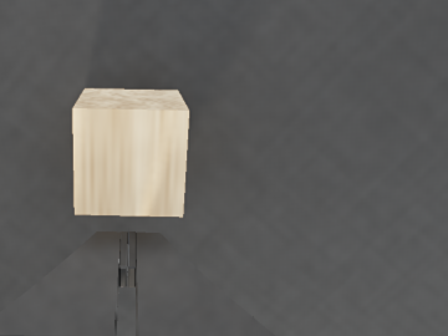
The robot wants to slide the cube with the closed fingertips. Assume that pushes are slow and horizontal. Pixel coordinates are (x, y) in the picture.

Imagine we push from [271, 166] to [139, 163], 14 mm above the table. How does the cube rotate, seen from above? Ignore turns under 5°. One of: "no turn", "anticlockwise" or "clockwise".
clockwise
